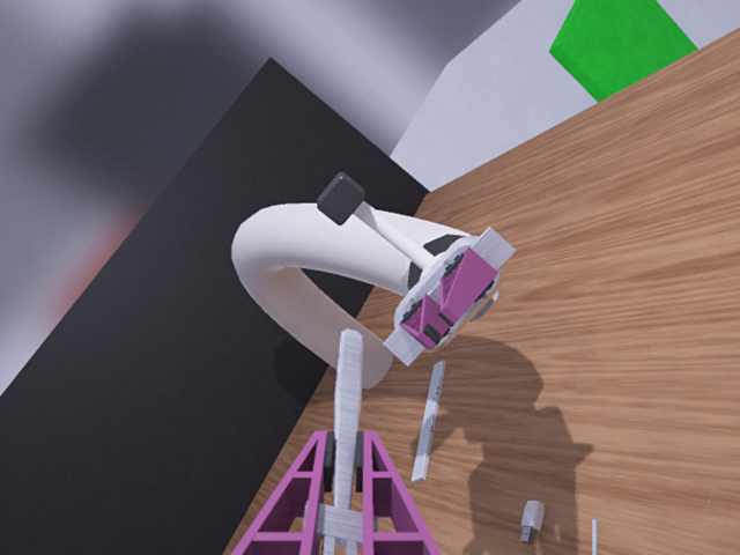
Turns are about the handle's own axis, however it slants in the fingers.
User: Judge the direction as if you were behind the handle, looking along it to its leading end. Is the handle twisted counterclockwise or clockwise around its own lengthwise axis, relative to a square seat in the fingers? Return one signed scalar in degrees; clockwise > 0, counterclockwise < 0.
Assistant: 16

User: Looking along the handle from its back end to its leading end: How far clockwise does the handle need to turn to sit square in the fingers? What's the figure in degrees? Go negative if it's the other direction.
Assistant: -16

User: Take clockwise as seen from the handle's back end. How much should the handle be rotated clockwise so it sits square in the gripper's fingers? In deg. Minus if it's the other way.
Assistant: -16

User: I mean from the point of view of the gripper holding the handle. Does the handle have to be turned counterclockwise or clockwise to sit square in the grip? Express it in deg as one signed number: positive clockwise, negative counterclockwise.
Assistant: -16
